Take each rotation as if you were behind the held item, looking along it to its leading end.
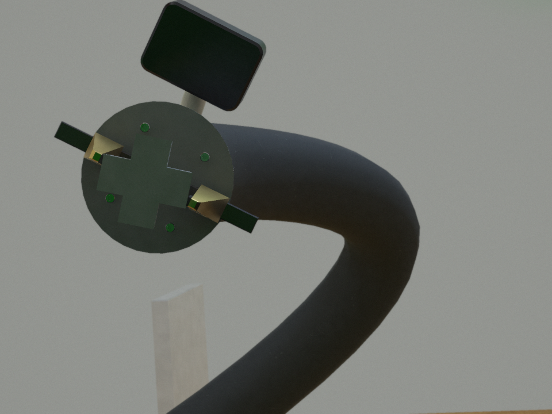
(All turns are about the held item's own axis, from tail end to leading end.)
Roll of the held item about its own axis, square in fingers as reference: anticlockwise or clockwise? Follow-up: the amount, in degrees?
clockwise, 14 degrees
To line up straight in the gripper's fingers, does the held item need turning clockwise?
no
